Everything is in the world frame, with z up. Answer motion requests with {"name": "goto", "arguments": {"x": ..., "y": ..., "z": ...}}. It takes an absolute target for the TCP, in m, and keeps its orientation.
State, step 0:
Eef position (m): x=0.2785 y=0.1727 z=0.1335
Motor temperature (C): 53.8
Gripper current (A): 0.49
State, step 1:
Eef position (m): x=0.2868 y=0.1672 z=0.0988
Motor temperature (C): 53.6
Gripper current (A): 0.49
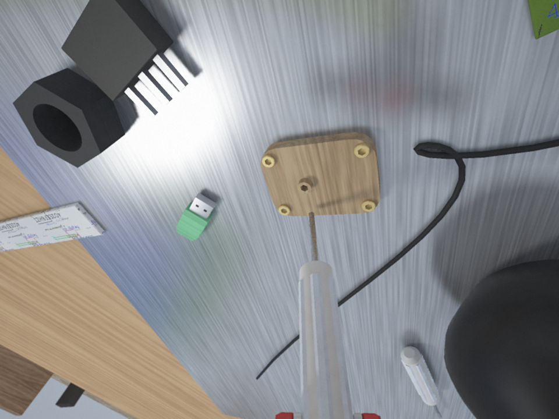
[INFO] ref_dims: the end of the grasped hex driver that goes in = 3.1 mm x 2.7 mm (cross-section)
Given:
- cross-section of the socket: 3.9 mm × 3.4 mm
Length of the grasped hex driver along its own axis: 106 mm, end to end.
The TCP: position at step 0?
x=0.2785 y=0.1727 z=0.1335

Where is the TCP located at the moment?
x=0.2868 y=0.1672 z=0.0988

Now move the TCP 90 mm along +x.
{"name": "goto", "arguments": {"x": 0.3768, "y": 0.1672, "z": 0.0988}}
